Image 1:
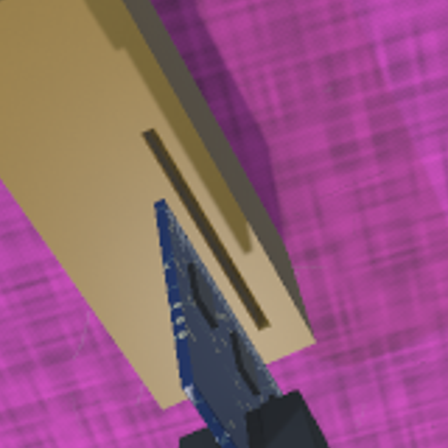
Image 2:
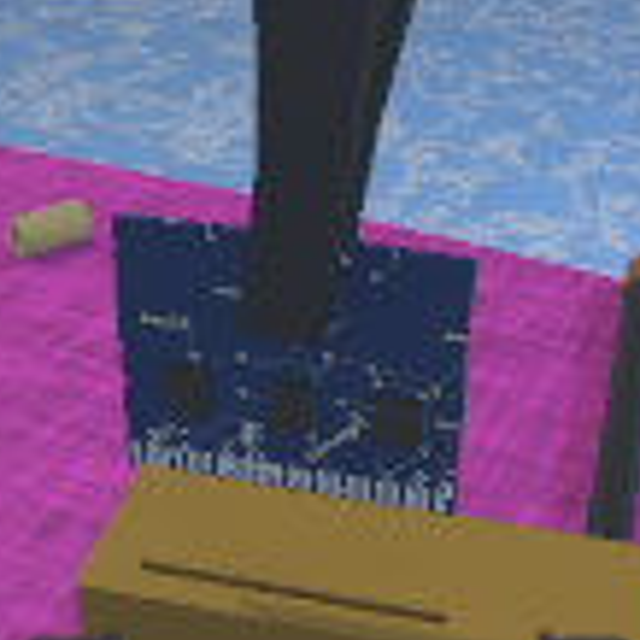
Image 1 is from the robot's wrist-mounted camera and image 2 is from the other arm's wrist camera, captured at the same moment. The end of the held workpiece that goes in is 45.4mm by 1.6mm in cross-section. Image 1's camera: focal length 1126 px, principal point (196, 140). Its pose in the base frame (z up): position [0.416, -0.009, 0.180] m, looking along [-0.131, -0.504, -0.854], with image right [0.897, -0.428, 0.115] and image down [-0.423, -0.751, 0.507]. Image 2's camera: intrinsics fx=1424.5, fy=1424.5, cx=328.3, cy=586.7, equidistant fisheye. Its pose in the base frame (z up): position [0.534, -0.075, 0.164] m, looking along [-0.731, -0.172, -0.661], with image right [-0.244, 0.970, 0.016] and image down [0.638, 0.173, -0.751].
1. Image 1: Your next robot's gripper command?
It's lined up and straight, so guide it straight in.
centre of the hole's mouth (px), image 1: (210, 235)
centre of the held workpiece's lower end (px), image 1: (225, 308)
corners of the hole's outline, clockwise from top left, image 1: (142, 134), (153, 129), (269, 325), (259, 329)
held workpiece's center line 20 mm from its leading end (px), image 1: (245, 401)
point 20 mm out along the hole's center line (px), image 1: (226, 312)
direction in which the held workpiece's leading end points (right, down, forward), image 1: [-0.11, -0.51, 0.85]
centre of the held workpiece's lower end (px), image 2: (288, 485)
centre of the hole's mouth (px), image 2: (288, 591)
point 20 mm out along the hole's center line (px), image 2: (288, 479)
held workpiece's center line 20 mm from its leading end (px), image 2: (288, 360)
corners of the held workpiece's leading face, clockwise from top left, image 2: (135, 457), (452, 509), (450, 516), (131, 463)
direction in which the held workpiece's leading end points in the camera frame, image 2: [-0.02, 0.75, 0.66]
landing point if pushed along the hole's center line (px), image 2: (288, 590)
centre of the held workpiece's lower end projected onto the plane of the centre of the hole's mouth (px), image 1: (209, 236)
